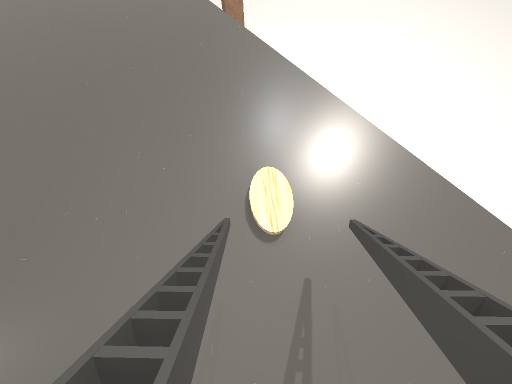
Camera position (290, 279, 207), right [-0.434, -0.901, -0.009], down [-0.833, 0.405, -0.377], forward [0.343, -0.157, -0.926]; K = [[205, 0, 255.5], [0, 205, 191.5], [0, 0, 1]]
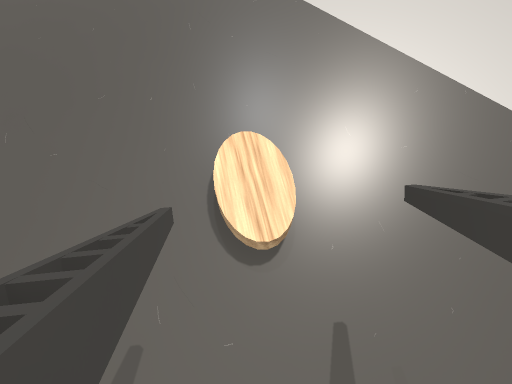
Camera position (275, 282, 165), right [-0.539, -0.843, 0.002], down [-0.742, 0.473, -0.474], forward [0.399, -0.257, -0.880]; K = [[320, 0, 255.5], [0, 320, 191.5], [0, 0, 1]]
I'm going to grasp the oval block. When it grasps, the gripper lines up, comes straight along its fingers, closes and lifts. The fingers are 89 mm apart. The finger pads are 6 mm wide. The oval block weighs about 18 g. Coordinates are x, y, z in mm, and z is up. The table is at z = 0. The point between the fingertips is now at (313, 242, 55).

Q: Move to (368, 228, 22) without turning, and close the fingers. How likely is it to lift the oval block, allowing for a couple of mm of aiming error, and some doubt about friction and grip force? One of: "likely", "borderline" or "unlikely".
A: unlikely
